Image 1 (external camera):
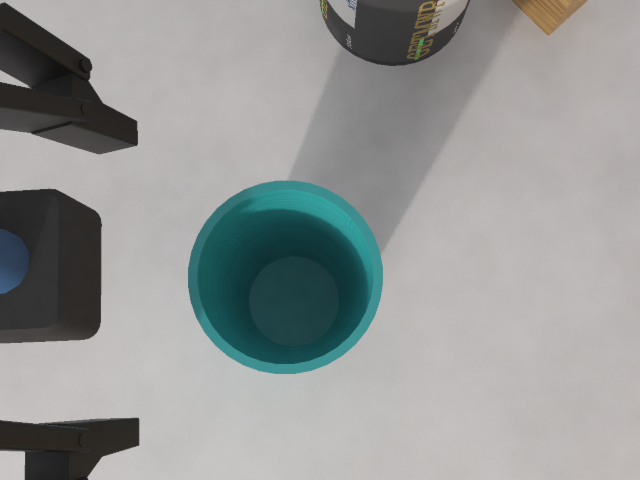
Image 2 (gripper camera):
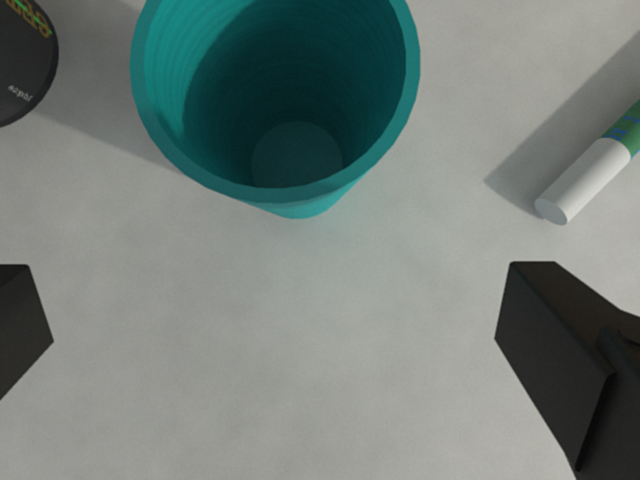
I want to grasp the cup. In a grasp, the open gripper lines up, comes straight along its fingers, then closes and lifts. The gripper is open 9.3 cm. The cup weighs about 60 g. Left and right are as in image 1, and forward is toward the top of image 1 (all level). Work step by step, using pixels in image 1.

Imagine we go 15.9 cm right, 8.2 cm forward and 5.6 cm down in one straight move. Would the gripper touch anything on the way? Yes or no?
Path of the gripper's tip: (117, 280) to (529, 106)
Height above the table: 10.7 cm to 5.1 cm
After 4.3 cm, a finger hits the cup at (240, 362).
Answer: Yes
